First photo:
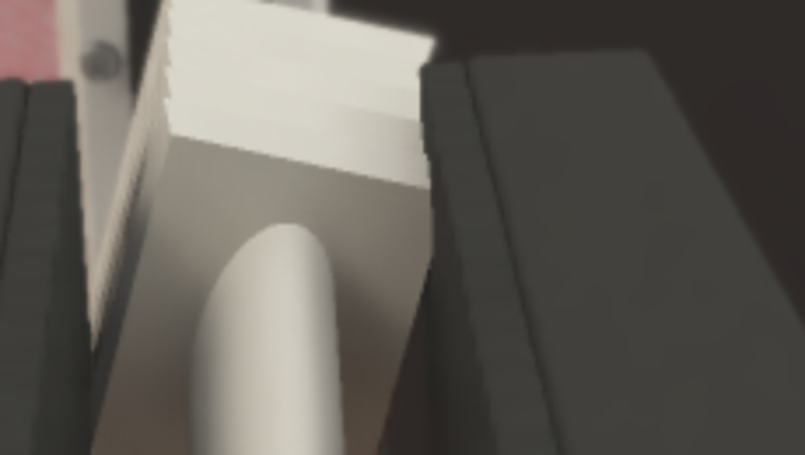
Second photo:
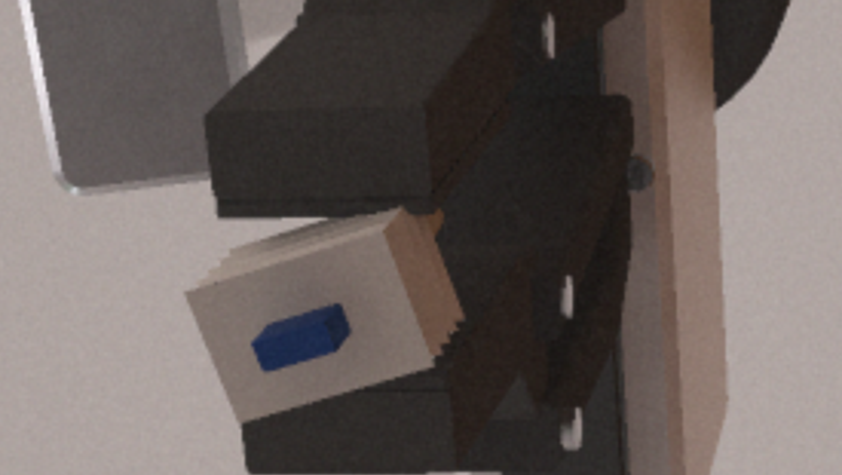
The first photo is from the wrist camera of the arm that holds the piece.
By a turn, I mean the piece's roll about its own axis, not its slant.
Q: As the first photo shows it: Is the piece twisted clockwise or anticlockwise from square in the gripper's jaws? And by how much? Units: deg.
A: 15.9° clockwise
